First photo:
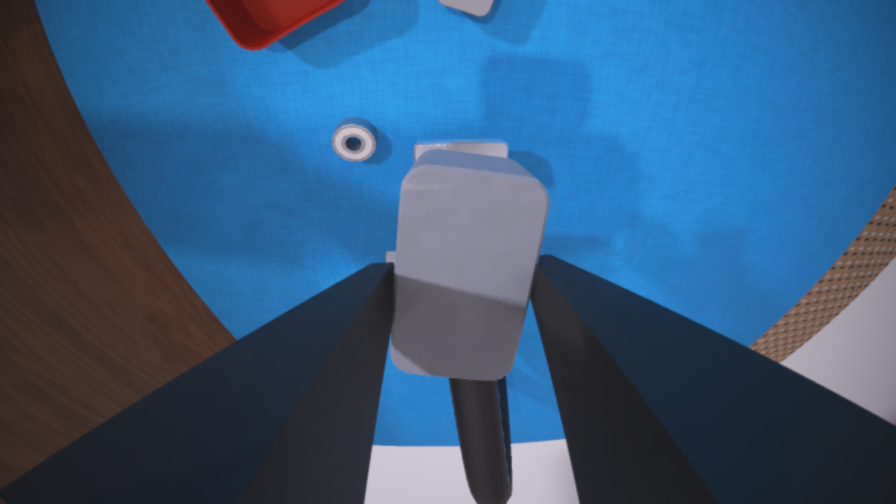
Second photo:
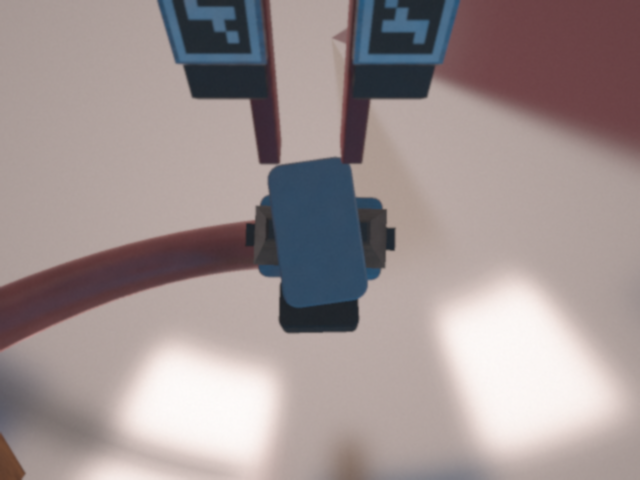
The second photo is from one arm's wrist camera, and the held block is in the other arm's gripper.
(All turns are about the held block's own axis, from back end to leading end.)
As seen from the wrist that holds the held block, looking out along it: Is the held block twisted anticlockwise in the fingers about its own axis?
No
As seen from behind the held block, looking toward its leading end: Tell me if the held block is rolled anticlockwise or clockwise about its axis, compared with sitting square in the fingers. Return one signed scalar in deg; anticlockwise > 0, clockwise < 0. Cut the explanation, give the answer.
-10
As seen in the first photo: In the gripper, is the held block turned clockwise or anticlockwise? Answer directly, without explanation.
Clockwise
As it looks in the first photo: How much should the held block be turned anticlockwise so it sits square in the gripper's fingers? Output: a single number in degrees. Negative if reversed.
10
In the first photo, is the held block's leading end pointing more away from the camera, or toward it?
Away
